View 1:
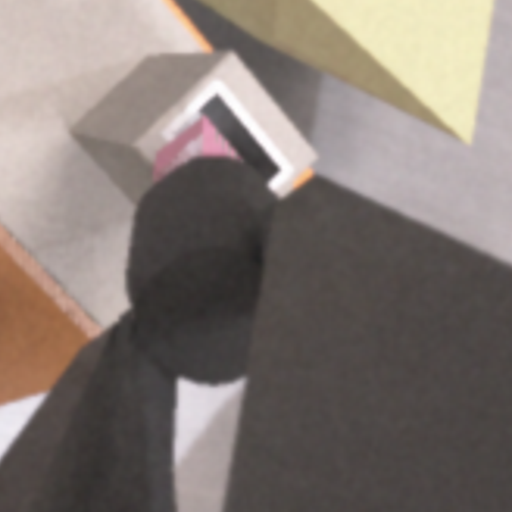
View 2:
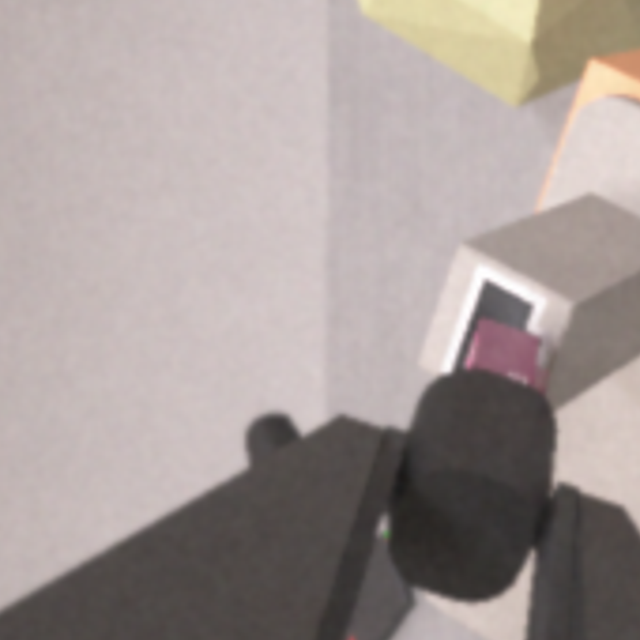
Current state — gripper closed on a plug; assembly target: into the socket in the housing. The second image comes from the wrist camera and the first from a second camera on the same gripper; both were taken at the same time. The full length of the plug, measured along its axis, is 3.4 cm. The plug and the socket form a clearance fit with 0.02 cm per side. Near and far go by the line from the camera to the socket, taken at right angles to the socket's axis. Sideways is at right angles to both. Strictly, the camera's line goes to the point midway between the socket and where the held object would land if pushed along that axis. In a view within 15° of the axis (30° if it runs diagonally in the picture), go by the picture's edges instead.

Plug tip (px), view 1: (214, 172)
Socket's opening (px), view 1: (228, 151)
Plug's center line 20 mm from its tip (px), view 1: (213, 249)
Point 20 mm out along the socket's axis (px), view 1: (293, 164)
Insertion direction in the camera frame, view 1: [-0.31, -0.19, 0.93]
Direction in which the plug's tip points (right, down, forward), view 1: [0.00, -0.47, 0.88]
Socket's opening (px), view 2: (492, 336)
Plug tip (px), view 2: (494, 373)
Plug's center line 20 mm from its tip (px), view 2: (476, 460)
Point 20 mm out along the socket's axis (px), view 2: (398, 384)
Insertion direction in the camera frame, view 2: [0.41, -0.11, 0.90]
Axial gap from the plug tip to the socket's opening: 5.7 mm
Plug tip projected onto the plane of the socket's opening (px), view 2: (518, 359)
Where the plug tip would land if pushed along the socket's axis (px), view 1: (198, 168)

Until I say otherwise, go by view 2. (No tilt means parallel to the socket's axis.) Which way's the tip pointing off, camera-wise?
Away from the camera.

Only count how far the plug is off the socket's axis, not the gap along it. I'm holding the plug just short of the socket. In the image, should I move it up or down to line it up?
up

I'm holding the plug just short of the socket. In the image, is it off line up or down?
down

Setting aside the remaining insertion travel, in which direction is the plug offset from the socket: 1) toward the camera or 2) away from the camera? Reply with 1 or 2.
1

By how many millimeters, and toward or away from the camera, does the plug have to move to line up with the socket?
1.5 mm away from the camera.

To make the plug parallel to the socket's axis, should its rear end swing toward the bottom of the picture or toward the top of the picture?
Up

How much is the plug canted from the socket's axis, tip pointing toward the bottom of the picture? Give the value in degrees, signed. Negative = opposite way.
-18

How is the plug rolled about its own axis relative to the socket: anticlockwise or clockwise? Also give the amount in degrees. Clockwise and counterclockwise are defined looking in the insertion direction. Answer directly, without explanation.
0°
